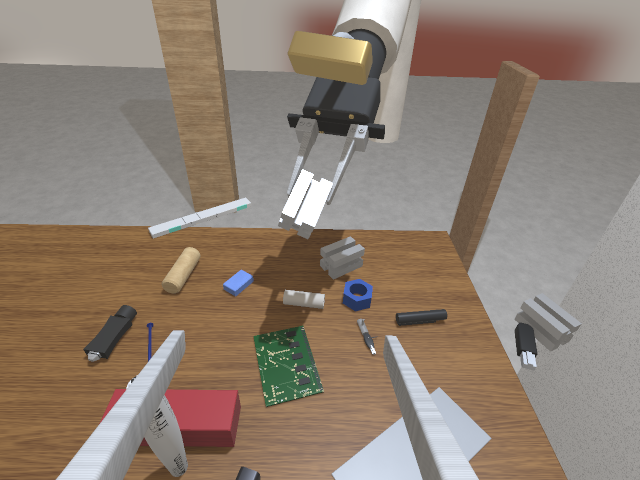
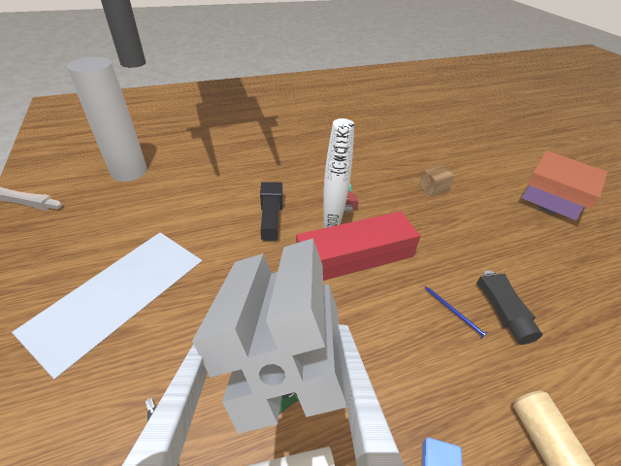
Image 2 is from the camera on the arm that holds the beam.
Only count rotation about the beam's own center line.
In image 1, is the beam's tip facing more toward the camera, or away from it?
toward
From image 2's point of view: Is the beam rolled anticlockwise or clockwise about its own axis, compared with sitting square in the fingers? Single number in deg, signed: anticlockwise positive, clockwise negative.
21
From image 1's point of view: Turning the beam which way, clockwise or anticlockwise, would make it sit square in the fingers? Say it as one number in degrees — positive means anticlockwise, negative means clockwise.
21
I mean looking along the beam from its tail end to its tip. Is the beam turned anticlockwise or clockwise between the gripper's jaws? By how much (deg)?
anticlockwise, 21 deg
